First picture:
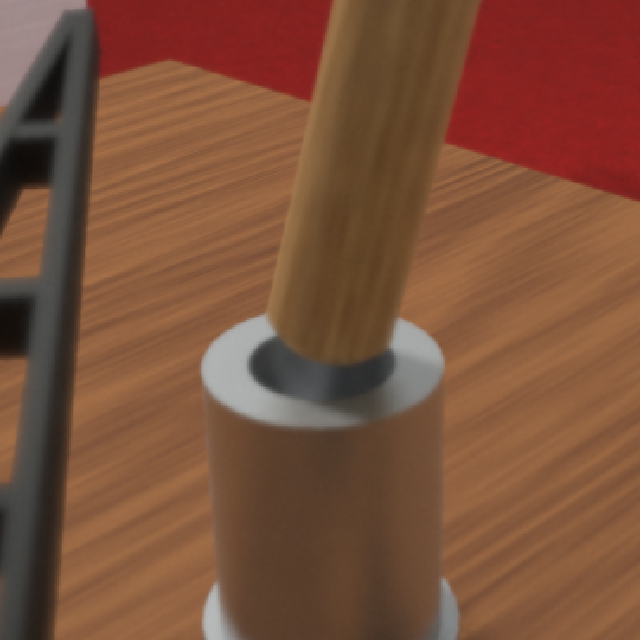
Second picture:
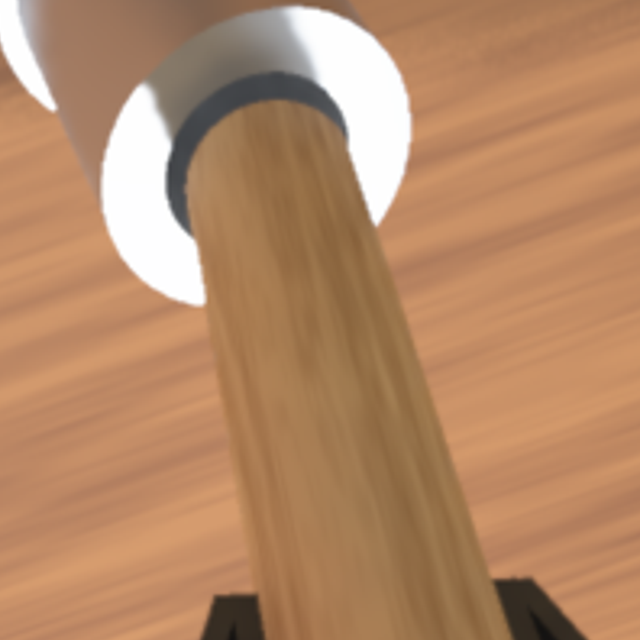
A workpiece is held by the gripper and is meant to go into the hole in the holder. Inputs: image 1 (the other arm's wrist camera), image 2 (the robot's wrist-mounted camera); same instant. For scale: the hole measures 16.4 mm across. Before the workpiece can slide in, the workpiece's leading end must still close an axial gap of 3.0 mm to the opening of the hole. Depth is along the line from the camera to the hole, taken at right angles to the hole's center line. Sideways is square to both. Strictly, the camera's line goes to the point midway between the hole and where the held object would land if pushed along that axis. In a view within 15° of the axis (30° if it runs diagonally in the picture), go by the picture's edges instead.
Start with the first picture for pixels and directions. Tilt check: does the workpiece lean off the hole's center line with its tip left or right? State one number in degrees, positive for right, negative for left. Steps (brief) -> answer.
Tip at (325, 341)
30 mm back along its center line: (386, 83)
If it were straight, that would be at (317, 77)
The difference has a component of 69.4 px right
At about 9.99 px/mm, that's 69.4 / 9.99 = 6.9 mm
Its rear end leans asin(6.9 / 30) = 13° that way, so its tip points left
=> -13

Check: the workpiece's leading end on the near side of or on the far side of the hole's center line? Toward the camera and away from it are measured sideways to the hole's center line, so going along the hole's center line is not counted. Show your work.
The first picture: tip at (325, 341), hole at (321, 361)
The second picture: tip at (268, 175), hole at (257, 166)
Let g be the gap along the axis, d the offset away from the first picture's camera, and s the offset to the right in the first picture
s ≈ 0.5 mm
In the first picture it looks 2.2 mm out along the axis: 0.87 g + 0.5 d = 2.2
In the second picture it looks 0.4 mm across the axis (right is positive): -0.86 d - 0.51 s = 0.4
Solving: g = 3.0 mm, d = -0.8 mm
=> Near side

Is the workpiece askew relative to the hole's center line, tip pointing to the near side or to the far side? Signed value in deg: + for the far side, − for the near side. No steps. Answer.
0
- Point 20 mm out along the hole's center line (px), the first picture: (316, 194)
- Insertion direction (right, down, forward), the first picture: [0.05, 0.92, 0.38]
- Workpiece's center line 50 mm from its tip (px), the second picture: (349, 505)
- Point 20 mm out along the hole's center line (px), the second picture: (332, 299)
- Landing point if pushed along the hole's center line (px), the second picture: (257, 156)
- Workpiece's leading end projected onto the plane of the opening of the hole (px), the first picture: (326, 364)

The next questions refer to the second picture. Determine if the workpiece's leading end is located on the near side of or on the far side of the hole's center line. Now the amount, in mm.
Near side, 0.8 mm

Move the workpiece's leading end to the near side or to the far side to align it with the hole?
Far side
